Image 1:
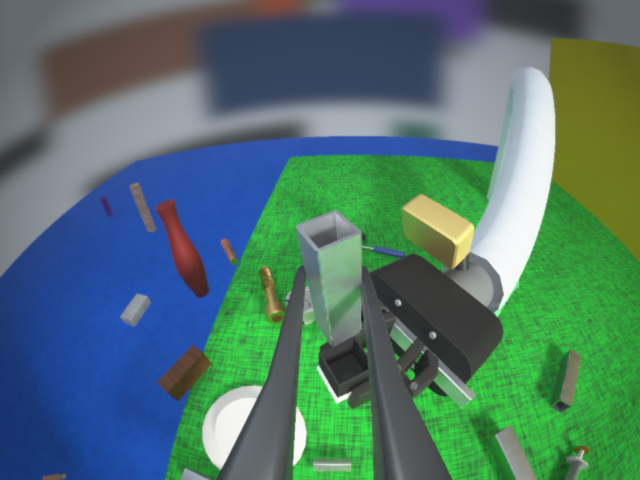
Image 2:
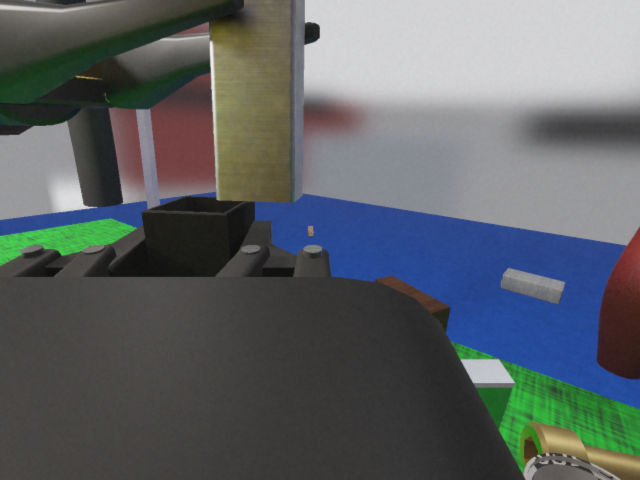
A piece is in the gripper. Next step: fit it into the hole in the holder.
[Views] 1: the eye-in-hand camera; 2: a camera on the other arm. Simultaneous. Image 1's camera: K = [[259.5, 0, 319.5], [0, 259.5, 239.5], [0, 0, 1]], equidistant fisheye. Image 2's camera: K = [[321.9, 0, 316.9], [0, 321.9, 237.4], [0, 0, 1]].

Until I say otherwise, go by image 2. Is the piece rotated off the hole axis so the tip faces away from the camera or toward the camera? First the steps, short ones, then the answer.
If it were straight, the piece would be seen about 80° from end-on
It's seen about 84° from end-on
Its rear end leans 84 - 80 = 4° away from the camera, so its tip points toward the camera
Final answer: Toward
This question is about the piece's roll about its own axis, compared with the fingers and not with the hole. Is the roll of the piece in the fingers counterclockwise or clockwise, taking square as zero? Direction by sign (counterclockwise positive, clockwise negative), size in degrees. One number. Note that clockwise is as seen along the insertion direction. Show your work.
Across its tip, its midline runs from x=228, y=196 to x=298, y=198
Square in the fingers, that would run from x=238, y=194 to x=291, y=200
So it's rolled about 29° counterclockwise
Final answer: 29
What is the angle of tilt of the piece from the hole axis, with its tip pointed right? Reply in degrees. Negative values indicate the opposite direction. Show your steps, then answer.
Tip at x=263, y=197
30 mm back along its center line: x=261, y=81
If it were straight, that would be at x=258, y=79
The difference has a component of 3.8 px right
At about 3.96 px/mm, that's 3.8 / 3.96 = 1.0 mm
Its rear end leans asin(1.0 / 30) = 2° that way, so its tip points left
Final answer: -2
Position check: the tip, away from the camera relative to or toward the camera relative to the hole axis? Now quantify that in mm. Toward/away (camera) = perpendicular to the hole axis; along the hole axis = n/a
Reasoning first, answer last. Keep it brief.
Image 2: tip at x=263, y=197, hole at x=203, y=203
Image 1: tip at x=338, y=327, hole at x=347, y=360
Let g be the gap along the axis, d the offset away from image 2's camera, and s the offset to the right in image 2
s ≈ 17.1 mm
In image 2 it looks 0.9 mm out along the axis: 0.98 g + 0.19 d - 0.02 s = 0.9
In image 1 it looks 19.2 mm out along the axis: 0.44 g - 0.74 d + 0.51 s = 19.2
Solving: g = 3.6 mm, d = -12.0 mm
Final answer: Toward, 12.0 mm
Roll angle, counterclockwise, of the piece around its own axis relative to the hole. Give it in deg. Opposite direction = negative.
2
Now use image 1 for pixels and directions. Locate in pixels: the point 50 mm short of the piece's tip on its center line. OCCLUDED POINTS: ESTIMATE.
x=332, y=269
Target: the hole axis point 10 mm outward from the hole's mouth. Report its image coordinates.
x=348, y=352
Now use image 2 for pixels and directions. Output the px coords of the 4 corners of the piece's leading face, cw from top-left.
x=214, y=200, x=239, y=193, x=302, y=195, x=293, y=202
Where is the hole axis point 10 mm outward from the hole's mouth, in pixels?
x=200, y=170
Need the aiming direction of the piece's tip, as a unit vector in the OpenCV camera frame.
[-0.02, 0.97, 0.22]
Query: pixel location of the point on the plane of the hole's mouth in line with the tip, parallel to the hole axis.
x=263, y=209
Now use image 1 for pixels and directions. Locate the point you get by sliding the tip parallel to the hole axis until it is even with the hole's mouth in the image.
x=338, y=330
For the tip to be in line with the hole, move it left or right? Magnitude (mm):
Right, 6.3 mm
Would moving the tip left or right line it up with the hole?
Right
